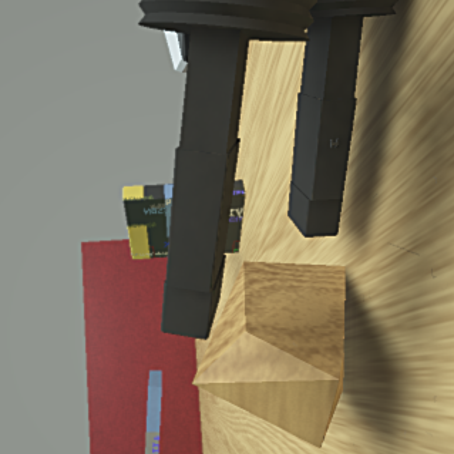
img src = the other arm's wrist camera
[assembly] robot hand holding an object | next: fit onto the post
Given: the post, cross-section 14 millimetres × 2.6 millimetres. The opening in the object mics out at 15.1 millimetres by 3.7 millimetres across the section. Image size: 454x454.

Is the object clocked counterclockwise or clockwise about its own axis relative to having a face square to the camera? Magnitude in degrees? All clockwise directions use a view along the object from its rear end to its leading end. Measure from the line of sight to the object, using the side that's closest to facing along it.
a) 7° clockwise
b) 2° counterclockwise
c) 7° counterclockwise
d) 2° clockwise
a

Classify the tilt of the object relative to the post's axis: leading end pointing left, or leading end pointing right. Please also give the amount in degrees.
2° left

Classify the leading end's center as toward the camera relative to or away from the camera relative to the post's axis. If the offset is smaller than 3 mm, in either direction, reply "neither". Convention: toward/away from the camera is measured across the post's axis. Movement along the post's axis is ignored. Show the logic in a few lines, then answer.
Leading end at (192, 314), post at (155, 378)
Gap along the axis ≈ 12.1 mm
Pushed straight on, it lands at (189, 363)
Its miss has a component of 16.4 px away from the camera
Scale that way ≈ 0.97 px/mm
Offset = 16.4 / 0.97 = 16.9 mm
Final answer: Away

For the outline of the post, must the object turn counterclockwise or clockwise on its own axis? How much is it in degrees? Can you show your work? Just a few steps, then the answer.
Across its leading end, its midline runs from (170, 310) to (214, 317)
Matched to the post, that would run from (170, 312) to (214, 315)
So it's rolled about 12° clockwise
Final answer: 12° counterclockwise

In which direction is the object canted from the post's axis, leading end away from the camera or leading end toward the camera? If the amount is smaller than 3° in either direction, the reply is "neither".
Away

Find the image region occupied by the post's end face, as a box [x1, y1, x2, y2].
[148, 370, 161, 386]

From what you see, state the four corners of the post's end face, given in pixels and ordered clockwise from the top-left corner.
(150, 370), (161, 370), (161, 386), (148, 386)

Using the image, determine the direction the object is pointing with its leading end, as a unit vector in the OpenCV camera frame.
[-0.08, 0.86, 0.51]

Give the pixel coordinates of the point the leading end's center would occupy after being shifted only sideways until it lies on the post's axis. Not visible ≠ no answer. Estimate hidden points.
(158, 320)

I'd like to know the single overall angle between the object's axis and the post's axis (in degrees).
23
